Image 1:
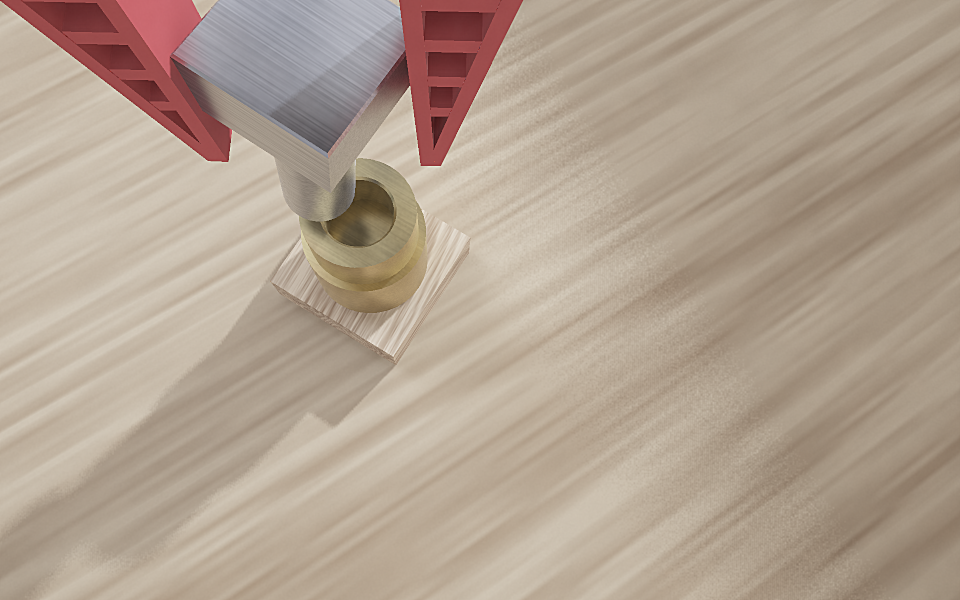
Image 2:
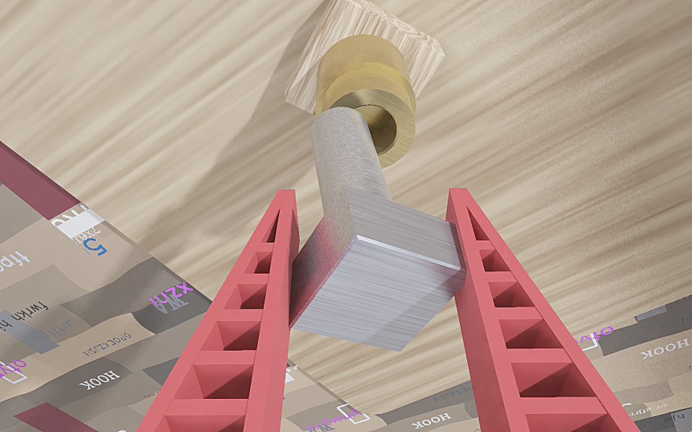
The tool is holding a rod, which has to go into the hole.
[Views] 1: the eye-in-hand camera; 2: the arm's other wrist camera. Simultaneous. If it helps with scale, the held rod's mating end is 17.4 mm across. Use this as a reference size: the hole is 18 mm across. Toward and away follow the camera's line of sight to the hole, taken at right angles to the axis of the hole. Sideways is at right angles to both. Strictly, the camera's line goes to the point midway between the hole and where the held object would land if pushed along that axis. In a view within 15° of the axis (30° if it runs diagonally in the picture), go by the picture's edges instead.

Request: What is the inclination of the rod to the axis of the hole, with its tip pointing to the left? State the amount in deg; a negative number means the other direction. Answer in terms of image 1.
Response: 6
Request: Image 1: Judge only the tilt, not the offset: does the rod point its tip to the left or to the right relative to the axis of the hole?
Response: left
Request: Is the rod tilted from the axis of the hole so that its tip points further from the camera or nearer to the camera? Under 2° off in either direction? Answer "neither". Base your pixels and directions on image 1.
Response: further
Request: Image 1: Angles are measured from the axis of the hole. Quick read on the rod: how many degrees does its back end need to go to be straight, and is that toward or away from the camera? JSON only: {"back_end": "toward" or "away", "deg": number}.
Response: {"back_end": "away", "deg": 5}
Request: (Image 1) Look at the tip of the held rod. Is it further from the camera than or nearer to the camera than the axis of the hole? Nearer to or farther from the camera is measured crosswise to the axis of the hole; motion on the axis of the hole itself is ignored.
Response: further
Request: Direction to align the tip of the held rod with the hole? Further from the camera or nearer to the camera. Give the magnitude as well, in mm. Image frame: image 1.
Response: nearer, 6.7 mm
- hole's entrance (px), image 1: (358,211)
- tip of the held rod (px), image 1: (319,187)
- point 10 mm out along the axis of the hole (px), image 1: (353,195)
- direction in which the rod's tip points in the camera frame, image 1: [-0.17, 0.22, 0.96]
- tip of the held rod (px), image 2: (339,132)
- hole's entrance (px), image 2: (368,132)
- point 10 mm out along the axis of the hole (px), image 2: (370,149)
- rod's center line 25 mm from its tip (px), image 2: (352,184)
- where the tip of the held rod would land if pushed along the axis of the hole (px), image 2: (338,122)
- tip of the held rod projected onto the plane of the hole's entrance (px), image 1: (322,197)
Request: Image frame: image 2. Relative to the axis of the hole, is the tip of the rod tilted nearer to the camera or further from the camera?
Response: nearer
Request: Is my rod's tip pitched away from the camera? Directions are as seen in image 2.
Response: No.
